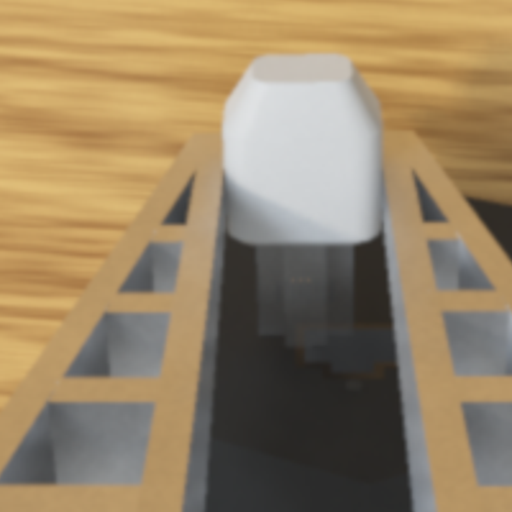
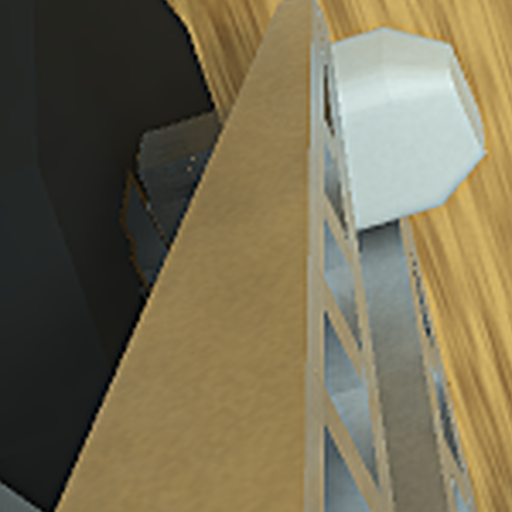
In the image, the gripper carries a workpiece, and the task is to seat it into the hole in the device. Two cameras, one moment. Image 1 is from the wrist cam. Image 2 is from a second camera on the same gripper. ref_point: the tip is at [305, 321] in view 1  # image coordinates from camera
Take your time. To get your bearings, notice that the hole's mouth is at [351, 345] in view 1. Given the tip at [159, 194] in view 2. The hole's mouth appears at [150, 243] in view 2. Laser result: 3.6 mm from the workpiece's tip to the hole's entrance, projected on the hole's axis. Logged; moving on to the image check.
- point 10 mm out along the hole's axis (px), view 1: [351, 278]
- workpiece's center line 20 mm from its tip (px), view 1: [303, 182]
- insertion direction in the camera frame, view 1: [0.04, 0.92, 0.40]
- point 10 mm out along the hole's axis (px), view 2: [234, 217]
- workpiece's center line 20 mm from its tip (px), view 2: [332, 140]
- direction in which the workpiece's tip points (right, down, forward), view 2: [-0.93, 0.32, 0.17]
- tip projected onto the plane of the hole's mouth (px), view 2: [129, 203]
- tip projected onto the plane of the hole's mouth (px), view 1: [306, 345]

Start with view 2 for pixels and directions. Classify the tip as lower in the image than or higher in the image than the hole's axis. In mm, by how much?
4.7 mm higher

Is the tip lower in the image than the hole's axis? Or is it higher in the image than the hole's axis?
higher

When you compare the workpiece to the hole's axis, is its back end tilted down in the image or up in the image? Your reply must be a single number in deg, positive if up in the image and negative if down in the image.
0

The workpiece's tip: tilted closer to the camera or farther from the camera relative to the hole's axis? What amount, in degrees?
0°

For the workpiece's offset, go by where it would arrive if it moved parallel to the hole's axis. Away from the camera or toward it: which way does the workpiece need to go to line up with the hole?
away

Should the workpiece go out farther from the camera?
Yes
